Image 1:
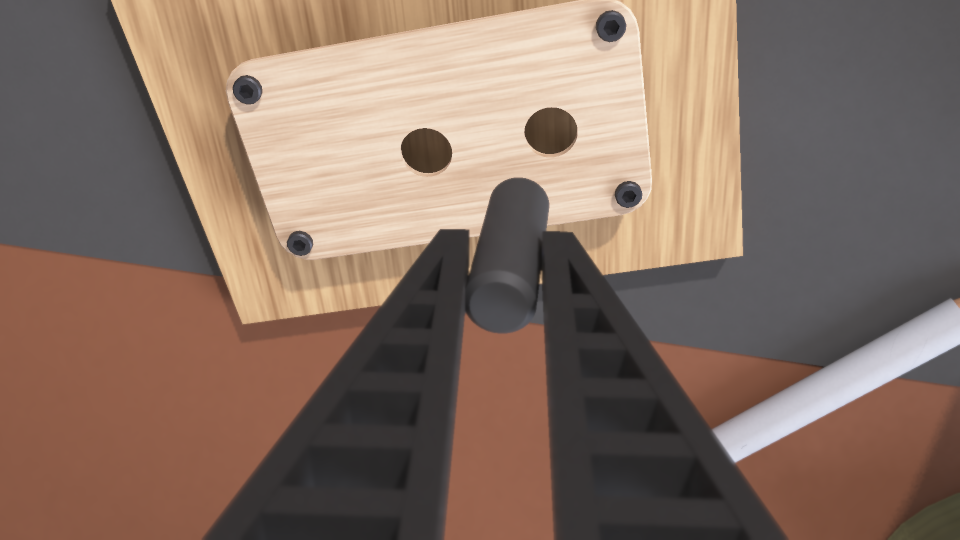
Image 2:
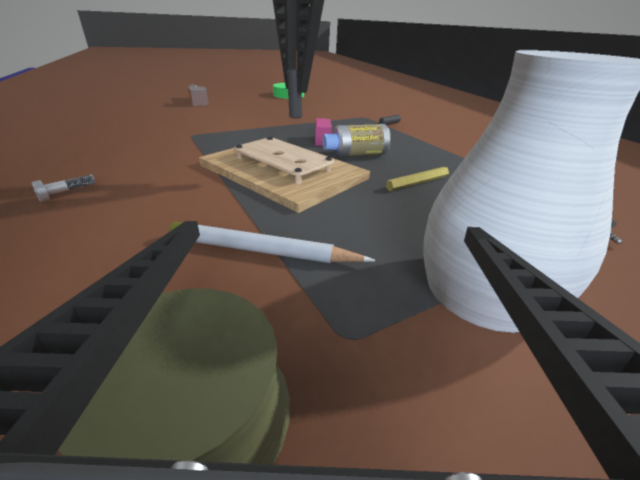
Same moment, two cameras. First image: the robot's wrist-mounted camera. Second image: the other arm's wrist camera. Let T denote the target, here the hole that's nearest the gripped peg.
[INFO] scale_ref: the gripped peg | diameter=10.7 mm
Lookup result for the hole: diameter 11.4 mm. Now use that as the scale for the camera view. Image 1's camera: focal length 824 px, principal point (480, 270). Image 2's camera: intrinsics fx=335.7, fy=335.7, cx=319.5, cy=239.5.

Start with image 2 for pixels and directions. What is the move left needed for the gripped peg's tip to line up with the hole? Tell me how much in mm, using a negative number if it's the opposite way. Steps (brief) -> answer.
Tip at (295, 117), hole at (299, 160)
Gap along the axis ≈ 34.1 mm
Pushed straight in, it lands at (295, 158)
Its miss has a component of 4.1 px left
Scale that way ≈ 1.17 px/mm
Offset = 4.1 / 1.17 = 3.5 mm
Final answer: -3.5

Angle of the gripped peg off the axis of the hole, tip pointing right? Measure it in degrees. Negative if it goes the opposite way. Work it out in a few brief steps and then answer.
Tip at (295, 117)
30 mm back along its center line: (294, 76)
If it were straight, that would be at (295, 76)
The difference has a component of 1.5 px left
At about 1.32 px/mm, that's 1.5 / 1.32 = 1.1 mm
Its tail end leans asin(1.1 / 30) = 2° that way, so its tip points right
Final answer: 2

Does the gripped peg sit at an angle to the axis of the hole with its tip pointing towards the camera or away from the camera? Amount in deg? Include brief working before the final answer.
If it were straight, the gripped peg would be seen about 76° from end-on
It's seen about 81° from end-on
Its tail end leans 81 - 76 = 5° away from the camera, so its tip points towards the camera
Final answer: 5° towards

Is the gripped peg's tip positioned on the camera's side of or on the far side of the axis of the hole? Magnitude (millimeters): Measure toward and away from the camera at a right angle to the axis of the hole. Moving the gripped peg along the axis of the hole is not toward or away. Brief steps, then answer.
Image 2: tip at (295, 117), hole at (299, 160)
Image 1: tip at (519, 202), hole at (550, 132)
Let g be the gap along the axis, d the offset away from image 2's camera, and s the offset to the right in image 2
s ≈ -3.5 mm
In image 2 it looks 33.9 mm out along the axis: 0.94 g + 0.35 d = 33.9
In image 1 it looks 11.6 mm out along the axis: 0.37 g - 0.62 d - 0.69 s = 11.6
Solving: g = 34.0 mm, d = 5.5 mm
Final answer: 5.5 mm to the far side
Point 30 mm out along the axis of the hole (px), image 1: (556, 194)
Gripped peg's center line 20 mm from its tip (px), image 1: (508, 256)
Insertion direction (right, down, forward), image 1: [0.04, -0.52, 0.85]
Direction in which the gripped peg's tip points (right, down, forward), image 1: [0.13, -0.50, 0.86]
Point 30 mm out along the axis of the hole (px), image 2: (300, 124)
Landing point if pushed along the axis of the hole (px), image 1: (519, 130)

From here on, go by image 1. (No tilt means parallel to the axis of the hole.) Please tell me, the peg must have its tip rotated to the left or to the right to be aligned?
To the left.
